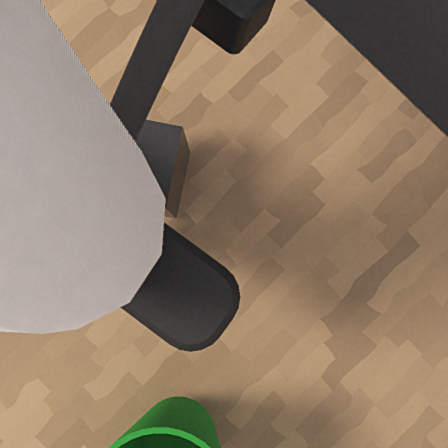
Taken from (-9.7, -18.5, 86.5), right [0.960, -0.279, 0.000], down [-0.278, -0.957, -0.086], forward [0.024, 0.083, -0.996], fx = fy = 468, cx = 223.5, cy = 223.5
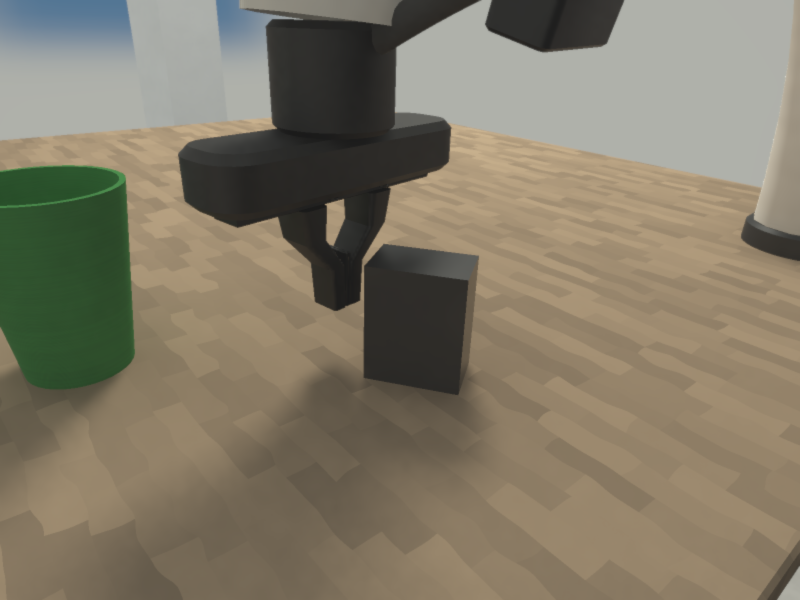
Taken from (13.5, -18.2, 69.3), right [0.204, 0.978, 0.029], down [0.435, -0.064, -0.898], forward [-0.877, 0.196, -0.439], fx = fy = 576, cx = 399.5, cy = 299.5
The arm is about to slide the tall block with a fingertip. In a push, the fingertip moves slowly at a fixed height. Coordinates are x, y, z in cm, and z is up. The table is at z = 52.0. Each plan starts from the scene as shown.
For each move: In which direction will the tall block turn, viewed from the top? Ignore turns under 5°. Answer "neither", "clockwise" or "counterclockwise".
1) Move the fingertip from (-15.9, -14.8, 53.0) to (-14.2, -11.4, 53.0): clockwise
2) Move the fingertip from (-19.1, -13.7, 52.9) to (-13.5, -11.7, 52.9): counterclockwise
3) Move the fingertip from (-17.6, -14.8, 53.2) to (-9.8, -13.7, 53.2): counterclockwise
